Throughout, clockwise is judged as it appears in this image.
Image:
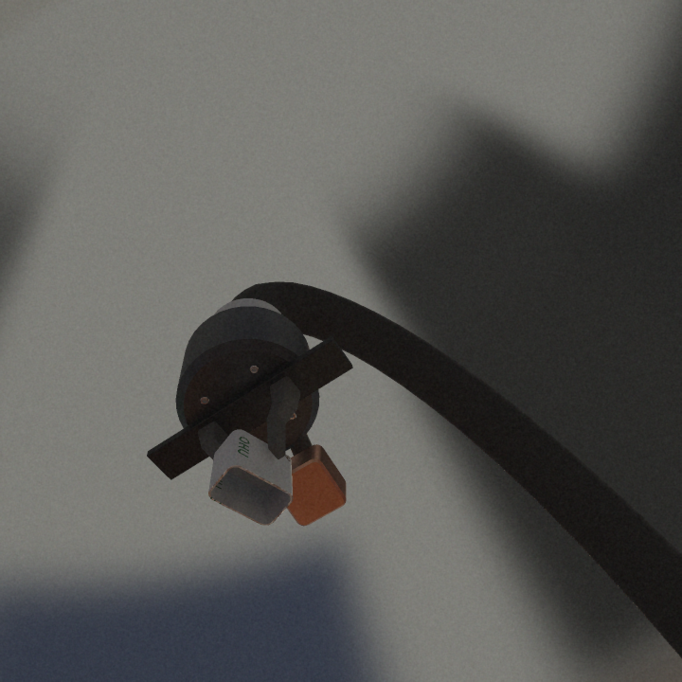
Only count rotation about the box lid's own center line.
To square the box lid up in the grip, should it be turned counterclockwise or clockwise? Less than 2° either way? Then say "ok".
Clockwise
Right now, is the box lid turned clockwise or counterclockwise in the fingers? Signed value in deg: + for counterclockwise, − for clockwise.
20
